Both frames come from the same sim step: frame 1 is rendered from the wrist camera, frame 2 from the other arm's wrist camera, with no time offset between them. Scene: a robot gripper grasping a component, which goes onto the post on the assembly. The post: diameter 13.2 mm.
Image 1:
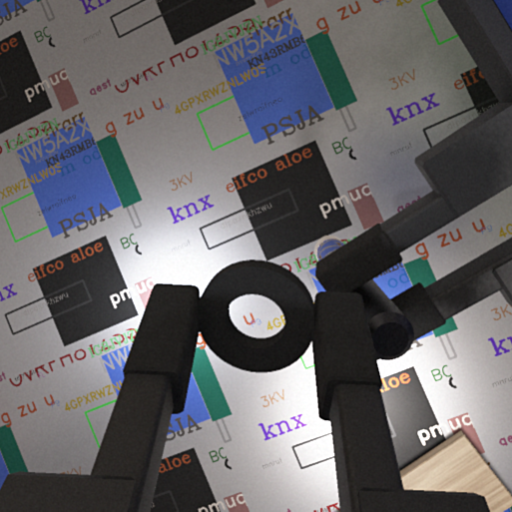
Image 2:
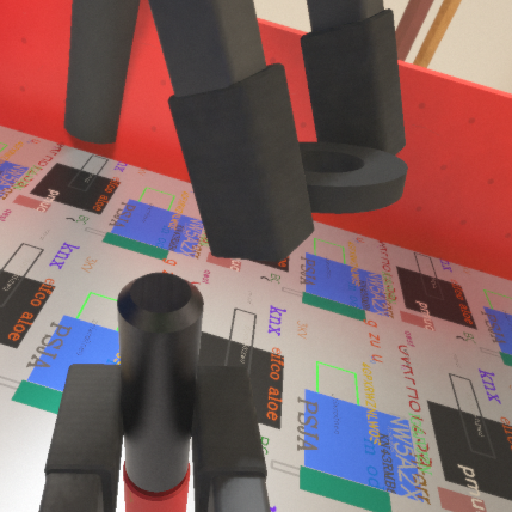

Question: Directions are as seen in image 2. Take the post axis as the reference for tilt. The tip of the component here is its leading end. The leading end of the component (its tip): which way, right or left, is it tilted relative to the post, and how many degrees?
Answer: Right, 5°

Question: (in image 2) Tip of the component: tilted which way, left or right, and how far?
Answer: 5° to the right

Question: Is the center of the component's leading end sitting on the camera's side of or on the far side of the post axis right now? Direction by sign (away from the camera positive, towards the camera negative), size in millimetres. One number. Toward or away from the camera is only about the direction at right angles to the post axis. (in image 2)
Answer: 26.2

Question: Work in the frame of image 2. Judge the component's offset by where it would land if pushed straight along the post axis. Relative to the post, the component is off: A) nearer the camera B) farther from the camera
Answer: B

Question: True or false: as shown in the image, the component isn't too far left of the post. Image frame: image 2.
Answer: True

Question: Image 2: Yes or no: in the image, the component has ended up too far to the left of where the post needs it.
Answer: No

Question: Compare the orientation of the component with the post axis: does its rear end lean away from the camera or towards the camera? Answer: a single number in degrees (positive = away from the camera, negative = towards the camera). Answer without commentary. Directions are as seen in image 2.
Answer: 12

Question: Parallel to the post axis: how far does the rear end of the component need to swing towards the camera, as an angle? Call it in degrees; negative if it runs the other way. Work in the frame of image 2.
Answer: 12

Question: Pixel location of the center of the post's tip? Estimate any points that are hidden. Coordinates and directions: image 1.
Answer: (390, 339)

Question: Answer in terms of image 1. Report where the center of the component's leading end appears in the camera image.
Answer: (257, 312)

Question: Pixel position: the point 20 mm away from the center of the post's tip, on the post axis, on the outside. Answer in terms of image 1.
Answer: (417, 378)

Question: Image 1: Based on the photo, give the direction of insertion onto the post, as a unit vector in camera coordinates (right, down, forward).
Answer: [0.00, -0.16, 0.99]

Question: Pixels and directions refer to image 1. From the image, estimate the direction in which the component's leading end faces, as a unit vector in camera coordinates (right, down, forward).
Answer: [0.15, -0.32, 0.94]

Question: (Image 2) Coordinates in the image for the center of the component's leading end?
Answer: (319, 186)

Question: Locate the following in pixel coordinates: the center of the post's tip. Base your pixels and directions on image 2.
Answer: (160, 291)

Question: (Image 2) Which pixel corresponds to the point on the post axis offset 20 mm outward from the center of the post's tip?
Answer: (163, 171)

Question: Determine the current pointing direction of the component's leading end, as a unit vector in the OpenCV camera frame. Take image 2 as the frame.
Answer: [0.01, 0.87, 0.50]

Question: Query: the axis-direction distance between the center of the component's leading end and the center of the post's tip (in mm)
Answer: 6.2 mm

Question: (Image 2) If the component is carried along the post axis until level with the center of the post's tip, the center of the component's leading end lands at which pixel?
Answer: (311, 216)

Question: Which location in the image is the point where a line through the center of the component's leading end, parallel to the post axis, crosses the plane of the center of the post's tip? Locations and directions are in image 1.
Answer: (258, 303)
